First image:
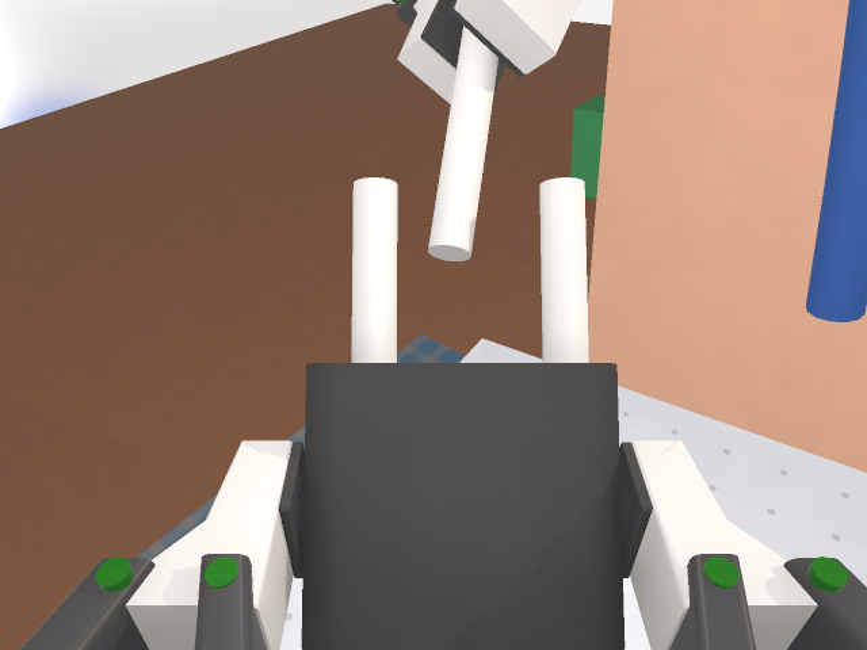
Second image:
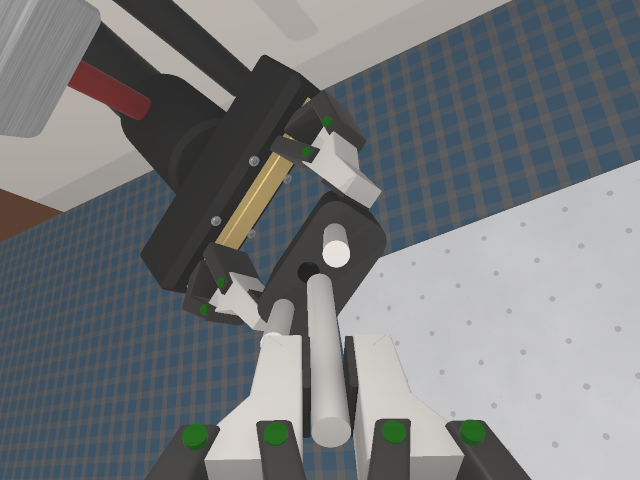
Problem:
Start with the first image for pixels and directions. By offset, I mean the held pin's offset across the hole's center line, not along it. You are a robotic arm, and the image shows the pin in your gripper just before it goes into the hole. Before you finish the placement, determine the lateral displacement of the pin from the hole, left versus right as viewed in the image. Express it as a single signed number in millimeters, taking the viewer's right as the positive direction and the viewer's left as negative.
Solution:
-4 mm
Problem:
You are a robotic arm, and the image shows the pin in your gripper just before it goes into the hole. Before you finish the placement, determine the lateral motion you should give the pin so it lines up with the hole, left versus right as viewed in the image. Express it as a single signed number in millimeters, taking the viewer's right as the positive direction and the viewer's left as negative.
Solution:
+4 mm
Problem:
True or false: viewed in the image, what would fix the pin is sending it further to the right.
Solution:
True
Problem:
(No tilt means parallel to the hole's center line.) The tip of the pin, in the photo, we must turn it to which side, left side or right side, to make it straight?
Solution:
right
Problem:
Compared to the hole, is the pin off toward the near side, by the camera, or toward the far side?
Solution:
Toward the far side, 3 mm.
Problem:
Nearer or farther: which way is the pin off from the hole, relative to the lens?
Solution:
Farther
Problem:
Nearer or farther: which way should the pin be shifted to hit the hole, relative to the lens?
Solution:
Nearer
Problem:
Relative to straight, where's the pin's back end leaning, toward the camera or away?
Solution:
It's leaning away from the camera.
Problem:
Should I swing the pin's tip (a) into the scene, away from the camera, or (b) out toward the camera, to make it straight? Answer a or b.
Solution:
a
